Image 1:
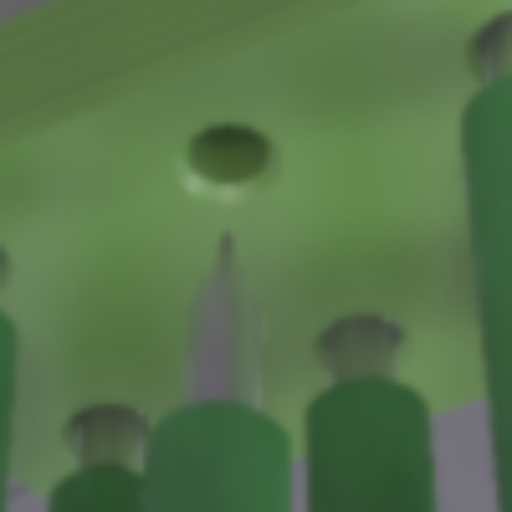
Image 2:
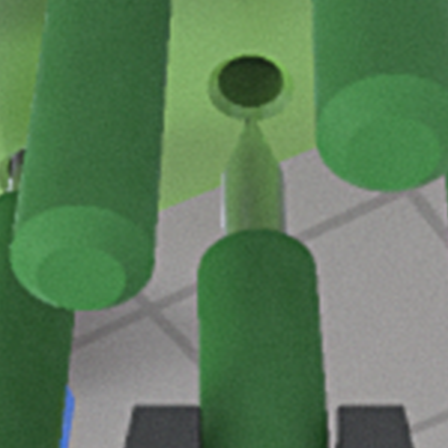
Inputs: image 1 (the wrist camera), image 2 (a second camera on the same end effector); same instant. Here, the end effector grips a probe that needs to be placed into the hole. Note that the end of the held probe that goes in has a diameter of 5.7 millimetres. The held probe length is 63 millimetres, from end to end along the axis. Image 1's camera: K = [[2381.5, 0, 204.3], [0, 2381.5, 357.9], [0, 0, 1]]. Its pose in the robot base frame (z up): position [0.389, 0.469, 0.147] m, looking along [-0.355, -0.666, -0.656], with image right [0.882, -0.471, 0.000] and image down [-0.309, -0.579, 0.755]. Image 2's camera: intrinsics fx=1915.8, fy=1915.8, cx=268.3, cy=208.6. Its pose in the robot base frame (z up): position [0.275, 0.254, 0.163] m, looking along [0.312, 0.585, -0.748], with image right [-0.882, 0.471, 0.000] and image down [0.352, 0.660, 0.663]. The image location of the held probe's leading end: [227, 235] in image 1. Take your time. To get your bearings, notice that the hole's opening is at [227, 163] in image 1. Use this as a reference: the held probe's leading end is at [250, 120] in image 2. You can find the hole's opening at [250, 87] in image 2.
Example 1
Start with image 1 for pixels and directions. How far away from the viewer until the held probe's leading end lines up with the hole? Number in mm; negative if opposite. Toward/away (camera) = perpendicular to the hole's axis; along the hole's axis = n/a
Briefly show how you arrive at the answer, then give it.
Image 1: tip at [227, 235], hole at [227, 163]
Image 2: tip at [250, 120], hole at [250, 87]
Let g be the gap along the axis, d the offset away from image 1's camera, and s the offset to the right in image 1
s ≈ -0.1 mm
In image 1 it looks 5.4 mm out along the axis: 0.7 g + 0.72 d = 5.4
In image 2 it looks 3.0 mm out along the axis: 0.61 g - 0.79 d + 0.02 s = 3.0
Solving: g = 6.5 mm, d = 1.2 mm
=> -1.2
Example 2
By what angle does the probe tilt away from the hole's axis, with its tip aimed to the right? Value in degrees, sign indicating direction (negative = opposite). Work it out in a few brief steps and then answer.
Tip at [227, 235]
20 mm back along its center line: [219, 440]
If it were straight, that would be at [229, 441]
The difference has a component of 9.8 px to the left
At about 14.26 px/mm, that's 9.8 / 14.26 = 0.7 mm
Its rear end leans asin(0.7 / 20) = 2° that way, so its tip points to the right
=> 2
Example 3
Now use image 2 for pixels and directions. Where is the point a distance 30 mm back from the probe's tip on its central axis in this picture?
[260, 348]
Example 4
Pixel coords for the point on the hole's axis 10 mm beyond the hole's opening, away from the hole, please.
[249, 153]
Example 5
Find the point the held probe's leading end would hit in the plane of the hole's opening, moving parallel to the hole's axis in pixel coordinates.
[251, 77]
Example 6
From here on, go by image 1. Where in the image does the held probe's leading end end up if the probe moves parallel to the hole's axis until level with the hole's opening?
[226, 174]
